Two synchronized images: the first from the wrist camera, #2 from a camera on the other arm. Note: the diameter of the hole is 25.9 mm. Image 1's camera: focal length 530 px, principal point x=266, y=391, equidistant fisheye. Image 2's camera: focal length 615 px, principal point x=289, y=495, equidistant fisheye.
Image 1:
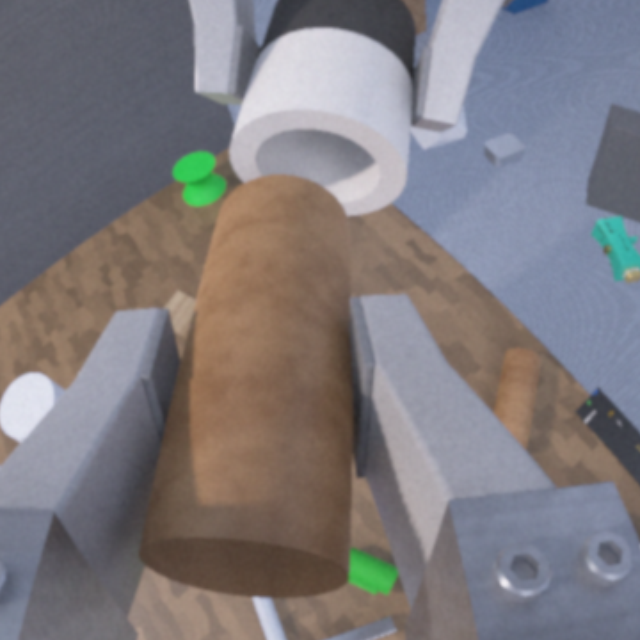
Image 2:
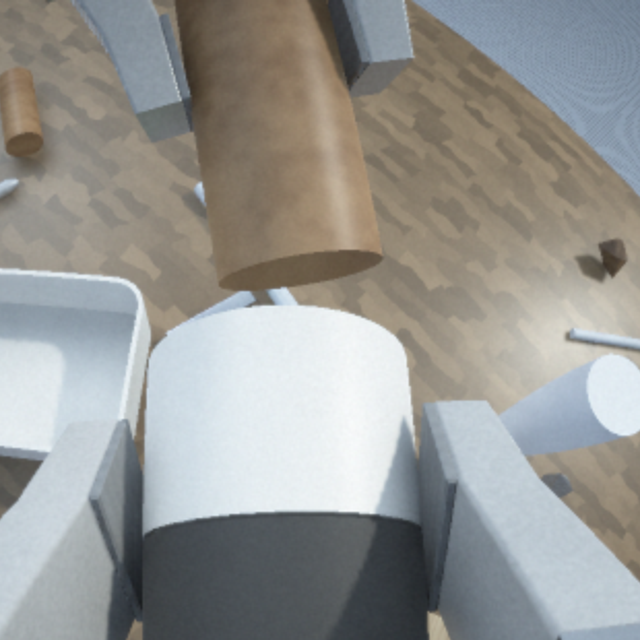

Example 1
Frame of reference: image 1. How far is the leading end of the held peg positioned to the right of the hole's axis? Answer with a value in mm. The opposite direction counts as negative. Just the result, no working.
-4
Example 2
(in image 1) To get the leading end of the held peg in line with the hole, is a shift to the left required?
No
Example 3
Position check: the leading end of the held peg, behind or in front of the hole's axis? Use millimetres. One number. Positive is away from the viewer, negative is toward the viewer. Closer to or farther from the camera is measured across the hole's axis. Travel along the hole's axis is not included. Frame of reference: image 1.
0
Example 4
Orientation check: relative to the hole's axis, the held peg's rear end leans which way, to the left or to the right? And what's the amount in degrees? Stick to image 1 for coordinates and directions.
Right, 4 degrees
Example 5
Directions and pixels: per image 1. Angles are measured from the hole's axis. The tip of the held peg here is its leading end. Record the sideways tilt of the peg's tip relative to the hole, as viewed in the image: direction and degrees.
Left, 4°
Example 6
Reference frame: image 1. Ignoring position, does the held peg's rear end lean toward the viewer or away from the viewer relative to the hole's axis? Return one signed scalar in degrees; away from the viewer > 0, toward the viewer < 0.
-24
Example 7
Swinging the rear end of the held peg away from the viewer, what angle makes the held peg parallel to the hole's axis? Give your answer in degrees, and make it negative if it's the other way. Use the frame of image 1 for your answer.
24
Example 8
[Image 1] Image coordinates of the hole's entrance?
x=317, y=169
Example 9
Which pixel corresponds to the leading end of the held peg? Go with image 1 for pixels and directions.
x=283, y=230
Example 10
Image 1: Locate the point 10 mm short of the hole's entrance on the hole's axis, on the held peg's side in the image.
x=309, y=208
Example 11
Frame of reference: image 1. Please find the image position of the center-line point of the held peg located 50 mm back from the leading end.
x=255, y=464
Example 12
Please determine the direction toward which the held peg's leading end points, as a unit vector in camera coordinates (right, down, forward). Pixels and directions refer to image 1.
[0.09, -0.81, 0.58]
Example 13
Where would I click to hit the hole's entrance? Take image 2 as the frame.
x=277, y=371
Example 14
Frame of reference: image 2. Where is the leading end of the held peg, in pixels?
x=300, y=272
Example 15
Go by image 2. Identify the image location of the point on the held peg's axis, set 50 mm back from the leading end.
x=251, y=7
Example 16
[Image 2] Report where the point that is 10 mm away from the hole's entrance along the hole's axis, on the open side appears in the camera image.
x=275, y=311
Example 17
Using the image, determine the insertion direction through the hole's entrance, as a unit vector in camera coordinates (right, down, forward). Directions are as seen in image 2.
[0.03, 0.97, -0.23]
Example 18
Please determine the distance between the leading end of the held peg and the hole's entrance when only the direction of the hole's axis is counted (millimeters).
16 mm
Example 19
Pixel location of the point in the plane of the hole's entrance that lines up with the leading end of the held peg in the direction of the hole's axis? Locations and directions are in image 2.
x=305, y=366
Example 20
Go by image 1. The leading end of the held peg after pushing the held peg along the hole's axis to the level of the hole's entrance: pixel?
x=297, y=163
